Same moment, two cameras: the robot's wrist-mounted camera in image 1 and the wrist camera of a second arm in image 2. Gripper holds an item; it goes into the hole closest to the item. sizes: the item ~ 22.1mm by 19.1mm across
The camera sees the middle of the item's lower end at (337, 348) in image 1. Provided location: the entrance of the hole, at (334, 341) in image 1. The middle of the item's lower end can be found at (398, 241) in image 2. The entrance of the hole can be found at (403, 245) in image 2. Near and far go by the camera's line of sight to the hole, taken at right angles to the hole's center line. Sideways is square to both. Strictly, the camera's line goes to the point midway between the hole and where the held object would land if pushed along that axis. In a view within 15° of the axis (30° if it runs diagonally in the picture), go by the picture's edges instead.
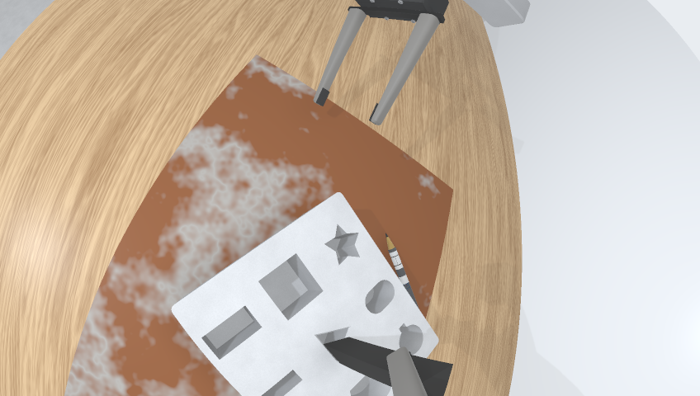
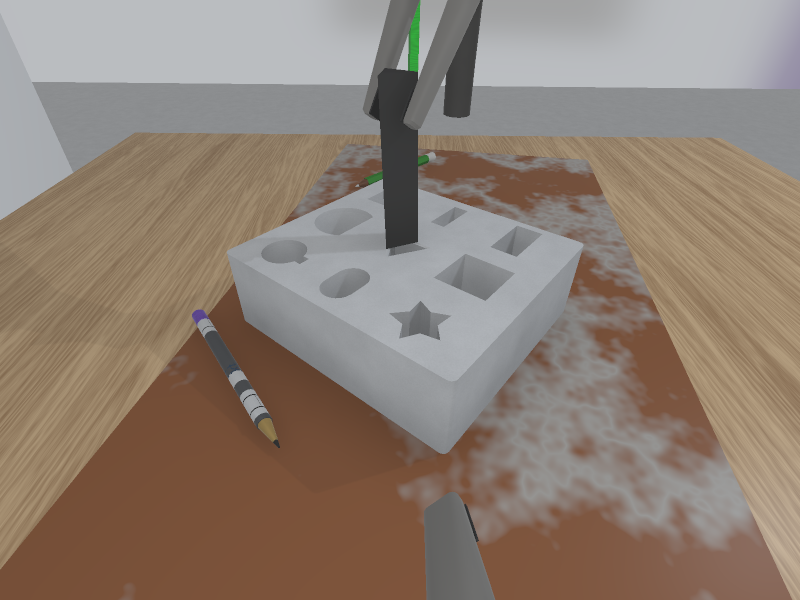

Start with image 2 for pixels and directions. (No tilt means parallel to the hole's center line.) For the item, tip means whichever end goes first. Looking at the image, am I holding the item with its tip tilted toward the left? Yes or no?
No
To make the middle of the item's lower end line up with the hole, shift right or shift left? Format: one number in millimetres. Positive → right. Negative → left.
3.1
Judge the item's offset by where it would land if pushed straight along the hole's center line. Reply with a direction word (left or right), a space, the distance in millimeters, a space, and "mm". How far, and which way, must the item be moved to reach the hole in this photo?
right 3.1 mm
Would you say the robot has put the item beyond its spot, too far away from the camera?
Yes
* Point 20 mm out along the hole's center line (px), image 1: (347, 346)
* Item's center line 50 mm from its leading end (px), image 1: (377, 364)
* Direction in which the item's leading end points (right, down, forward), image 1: [-0.50, 0.24, 0.83]
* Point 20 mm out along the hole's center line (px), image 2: (403, 217)
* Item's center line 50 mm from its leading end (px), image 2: (396, 165)
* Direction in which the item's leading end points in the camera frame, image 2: [0.02, 0.80, 0.60]
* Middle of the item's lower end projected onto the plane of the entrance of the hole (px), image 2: (398, 241)
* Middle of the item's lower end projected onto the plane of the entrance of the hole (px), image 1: (337, 348)
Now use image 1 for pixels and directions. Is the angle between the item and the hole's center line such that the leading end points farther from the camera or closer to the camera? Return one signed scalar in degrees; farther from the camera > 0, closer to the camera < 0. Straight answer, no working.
-2
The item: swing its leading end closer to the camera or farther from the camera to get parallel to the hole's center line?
Farther
